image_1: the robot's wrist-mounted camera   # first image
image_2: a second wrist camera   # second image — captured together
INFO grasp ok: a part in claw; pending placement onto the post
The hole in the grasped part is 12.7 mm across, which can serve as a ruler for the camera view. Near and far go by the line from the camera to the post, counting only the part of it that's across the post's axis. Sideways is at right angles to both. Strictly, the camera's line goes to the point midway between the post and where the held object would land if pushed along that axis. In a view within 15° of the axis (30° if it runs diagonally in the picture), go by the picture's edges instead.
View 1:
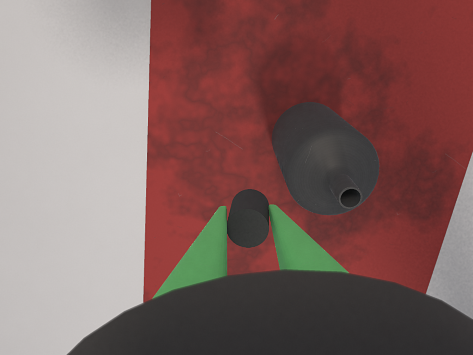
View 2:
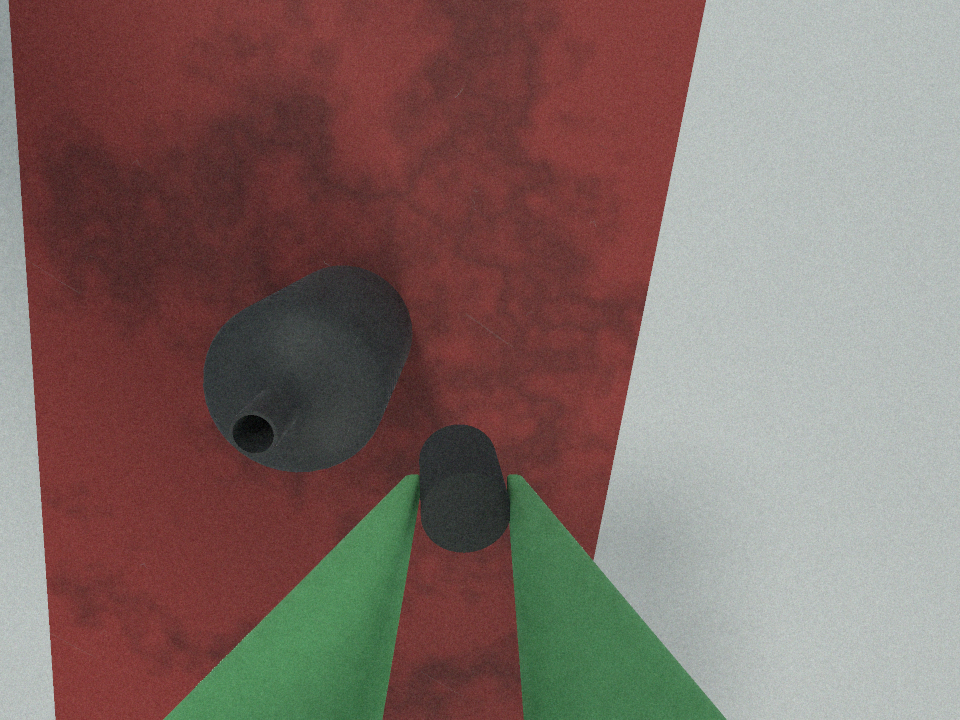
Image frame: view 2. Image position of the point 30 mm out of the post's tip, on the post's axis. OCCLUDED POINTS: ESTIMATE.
(192, 501)

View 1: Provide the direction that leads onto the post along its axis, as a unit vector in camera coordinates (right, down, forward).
[-0.02, -0.36, 0.93]

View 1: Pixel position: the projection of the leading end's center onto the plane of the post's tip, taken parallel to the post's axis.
(249, 197)

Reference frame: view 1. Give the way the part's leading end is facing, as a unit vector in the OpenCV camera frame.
[0.08, -0.32, 0.94]

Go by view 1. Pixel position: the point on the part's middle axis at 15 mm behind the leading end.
(248, 222)

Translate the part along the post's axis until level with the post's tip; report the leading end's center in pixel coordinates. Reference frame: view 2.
(459, 441)

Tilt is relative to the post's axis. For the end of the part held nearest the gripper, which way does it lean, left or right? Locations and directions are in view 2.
right

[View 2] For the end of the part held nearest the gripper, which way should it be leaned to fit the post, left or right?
left

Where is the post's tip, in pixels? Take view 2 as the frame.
(253, 434)

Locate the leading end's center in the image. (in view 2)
(457, 459)

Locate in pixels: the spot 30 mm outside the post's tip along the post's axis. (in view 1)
(374, 231)

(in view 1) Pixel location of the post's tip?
(350, 198)

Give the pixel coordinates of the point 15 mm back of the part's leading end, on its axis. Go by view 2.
(463, 497)

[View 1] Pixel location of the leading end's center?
(250, 206)

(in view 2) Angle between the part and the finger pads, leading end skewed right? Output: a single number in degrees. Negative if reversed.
-6

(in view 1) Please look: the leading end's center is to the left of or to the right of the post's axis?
Left

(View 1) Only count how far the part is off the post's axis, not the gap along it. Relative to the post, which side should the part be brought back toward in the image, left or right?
Right
